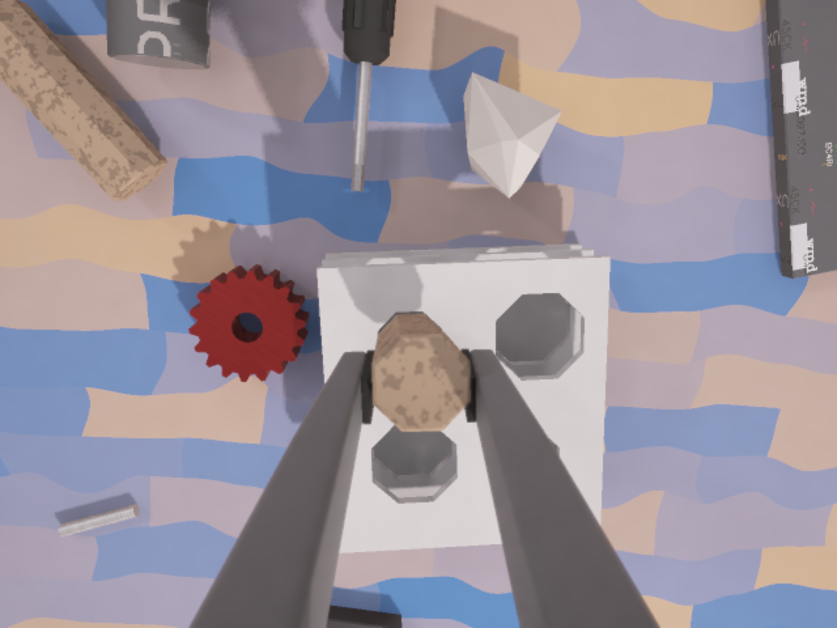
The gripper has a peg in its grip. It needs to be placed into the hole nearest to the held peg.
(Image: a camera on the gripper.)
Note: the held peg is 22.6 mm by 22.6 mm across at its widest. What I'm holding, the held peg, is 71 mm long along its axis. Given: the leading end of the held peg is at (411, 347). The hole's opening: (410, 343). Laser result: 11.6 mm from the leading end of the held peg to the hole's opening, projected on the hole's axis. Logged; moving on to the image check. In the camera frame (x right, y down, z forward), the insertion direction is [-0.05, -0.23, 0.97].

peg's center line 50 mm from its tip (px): (417, 369)
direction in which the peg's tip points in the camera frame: [-0.04, -0.07, 1.00]

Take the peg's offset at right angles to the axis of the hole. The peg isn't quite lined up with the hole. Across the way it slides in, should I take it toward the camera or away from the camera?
away

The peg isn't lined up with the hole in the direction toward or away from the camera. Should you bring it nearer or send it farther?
Farther
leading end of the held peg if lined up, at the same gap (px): (411, 352)
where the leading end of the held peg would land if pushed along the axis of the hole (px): (410, 338)

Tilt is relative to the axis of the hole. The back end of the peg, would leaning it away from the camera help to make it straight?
Yes

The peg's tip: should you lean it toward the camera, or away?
toward
